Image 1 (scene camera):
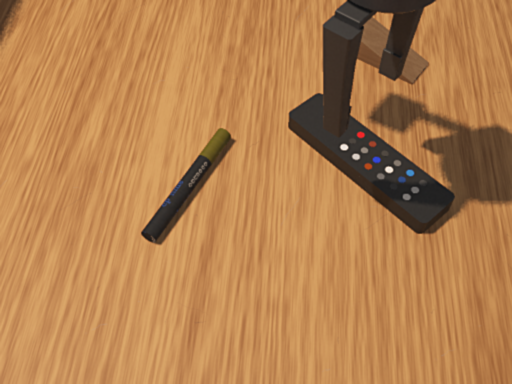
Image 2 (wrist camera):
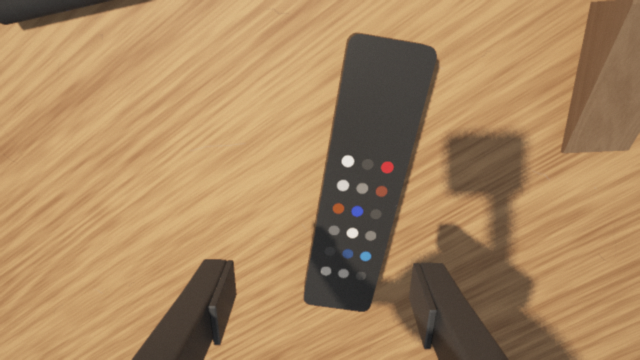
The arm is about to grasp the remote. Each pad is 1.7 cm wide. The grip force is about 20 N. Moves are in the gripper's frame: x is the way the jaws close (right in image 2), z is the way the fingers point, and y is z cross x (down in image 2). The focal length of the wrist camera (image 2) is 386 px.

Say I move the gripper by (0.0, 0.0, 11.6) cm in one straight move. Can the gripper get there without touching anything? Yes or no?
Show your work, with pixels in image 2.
Path of the gripper's tip: (322, 278) to (324, 171)
Height above the table: 10.9 cm to -0.7 cm
After 9.1 cm, a finger hits the remote at (383, 199).
Answer: No

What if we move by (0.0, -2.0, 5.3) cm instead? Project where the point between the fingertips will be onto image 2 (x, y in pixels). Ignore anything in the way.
(324, 180)

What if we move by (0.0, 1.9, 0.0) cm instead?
(322, 316)
